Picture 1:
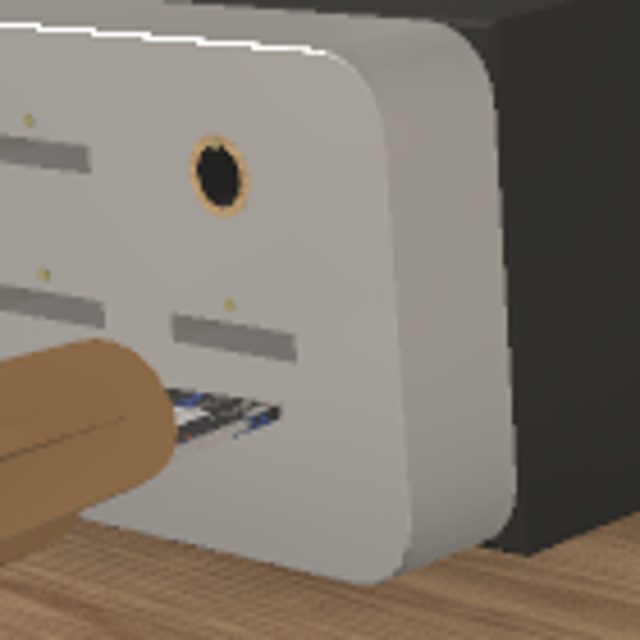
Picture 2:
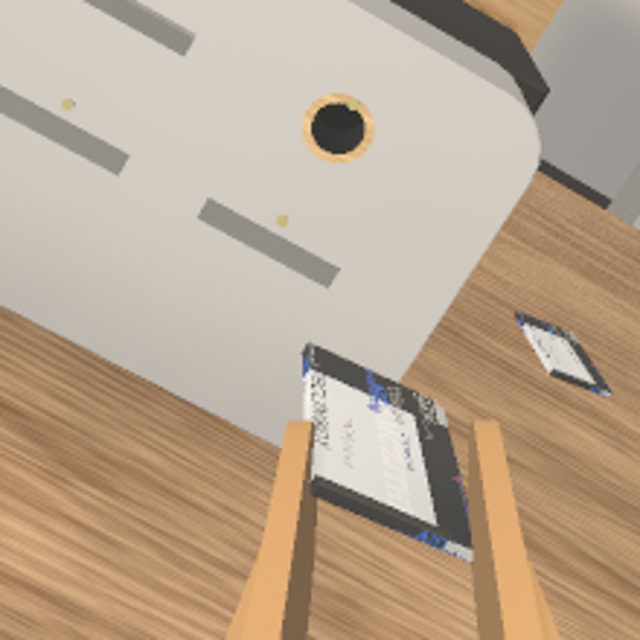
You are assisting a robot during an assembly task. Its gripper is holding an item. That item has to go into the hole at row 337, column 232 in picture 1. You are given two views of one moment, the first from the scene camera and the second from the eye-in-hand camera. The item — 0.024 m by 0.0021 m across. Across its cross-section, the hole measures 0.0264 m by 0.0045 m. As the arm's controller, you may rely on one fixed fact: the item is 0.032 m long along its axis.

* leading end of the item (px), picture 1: (214, 401)
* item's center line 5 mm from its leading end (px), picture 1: (191, 410)
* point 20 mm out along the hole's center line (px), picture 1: (134, 369)
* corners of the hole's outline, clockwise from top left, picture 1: (170, 312), (294, 333), (297, 363), (173, 341)
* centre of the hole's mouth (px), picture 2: (269, 243)
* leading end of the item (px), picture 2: (372, 377)
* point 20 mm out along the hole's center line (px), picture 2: (254, 295)
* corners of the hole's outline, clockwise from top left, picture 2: (208, 197), (340, 268), (328, 288), (196, 218)
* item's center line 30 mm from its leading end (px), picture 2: (394, 513)
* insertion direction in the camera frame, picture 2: [0.00, -0.24, 0.97]
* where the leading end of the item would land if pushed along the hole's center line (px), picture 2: (375, 303)
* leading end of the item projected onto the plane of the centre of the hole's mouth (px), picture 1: (338, 358)

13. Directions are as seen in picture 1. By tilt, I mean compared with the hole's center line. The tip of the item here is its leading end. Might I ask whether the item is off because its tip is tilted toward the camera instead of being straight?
No

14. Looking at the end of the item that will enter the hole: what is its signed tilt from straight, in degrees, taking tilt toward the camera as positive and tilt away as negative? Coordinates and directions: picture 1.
-7°

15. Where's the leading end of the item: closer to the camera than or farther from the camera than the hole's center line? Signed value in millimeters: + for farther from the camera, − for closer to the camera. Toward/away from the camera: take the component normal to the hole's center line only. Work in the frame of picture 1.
-20.4

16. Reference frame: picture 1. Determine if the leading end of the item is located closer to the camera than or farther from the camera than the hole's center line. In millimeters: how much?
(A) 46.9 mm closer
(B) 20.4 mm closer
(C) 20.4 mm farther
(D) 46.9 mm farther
B

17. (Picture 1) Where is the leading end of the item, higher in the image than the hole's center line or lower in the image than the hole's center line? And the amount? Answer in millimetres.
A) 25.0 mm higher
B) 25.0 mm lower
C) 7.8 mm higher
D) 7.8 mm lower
D

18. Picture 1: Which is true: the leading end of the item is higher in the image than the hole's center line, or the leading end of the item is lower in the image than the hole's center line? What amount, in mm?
lower, 7.8 mm

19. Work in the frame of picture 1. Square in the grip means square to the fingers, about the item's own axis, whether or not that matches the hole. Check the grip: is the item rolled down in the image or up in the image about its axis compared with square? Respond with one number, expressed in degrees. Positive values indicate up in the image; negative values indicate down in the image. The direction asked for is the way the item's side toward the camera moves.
-31
